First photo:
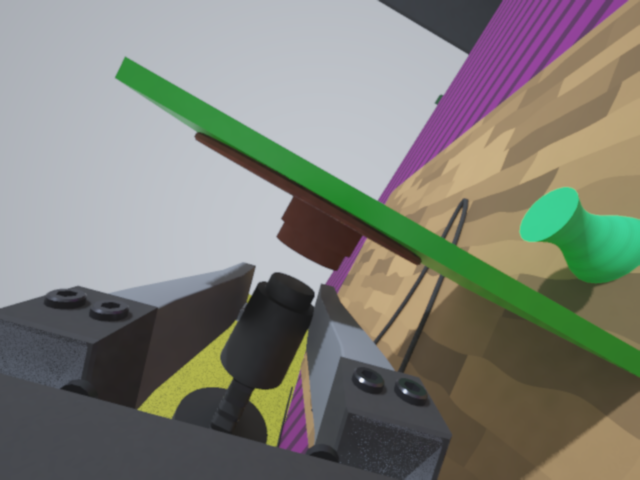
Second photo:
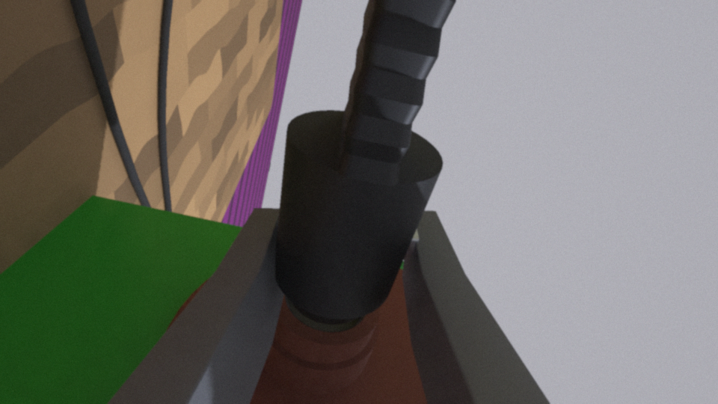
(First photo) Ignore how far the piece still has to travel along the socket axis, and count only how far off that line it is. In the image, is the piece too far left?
No

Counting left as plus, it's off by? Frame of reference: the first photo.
-1.8 mm

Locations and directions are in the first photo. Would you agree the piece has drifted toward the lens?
Yes

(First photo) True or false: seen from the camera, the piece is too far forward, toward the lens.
True

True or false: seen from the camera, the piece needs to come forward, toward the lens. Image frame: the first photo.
False

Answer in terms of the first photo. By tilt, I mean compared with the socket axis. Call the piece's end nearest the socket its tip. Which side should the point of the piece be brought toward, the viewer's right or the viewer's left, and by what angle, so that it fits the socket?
The viewer's right, 3°

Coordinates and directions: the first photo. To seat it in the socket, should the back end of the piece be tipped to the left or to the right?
left

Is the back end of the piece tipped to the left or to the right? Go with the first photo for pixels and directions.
right
